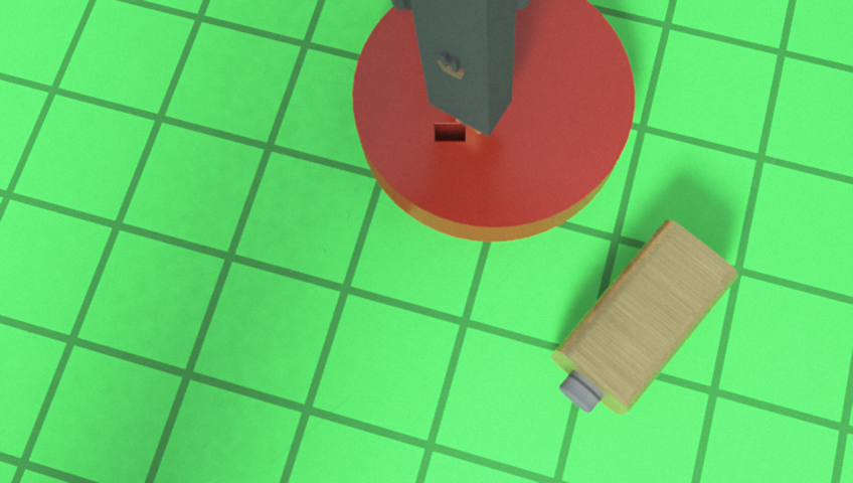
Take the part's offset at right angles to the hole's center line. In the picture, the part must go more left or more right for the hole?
More left
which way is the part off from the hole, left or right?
right
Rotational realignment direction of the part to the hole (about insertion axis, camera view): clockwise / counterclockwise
counterclockwise
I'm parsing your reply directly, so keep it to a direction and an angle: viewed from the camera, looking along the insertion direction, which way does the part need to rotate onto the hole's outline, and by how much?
counterclockwise 32°
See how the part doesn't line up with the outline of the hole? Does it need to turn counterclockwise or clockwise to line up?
counterclockwise
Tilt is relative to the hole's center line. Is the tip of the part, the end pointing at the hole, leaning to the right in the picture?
Yes
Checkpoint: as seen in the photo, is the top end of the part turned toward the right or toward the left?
left
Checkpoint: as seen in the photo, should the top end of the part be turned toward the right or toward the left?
right
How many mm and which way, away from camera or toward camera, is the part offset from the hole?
3.1 mm away from the camera.
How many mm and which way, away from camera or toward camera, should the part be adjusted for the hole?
3.1 mm toward the camera.
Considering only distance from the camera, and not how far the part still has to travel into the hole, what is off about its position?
It is too far from the camera
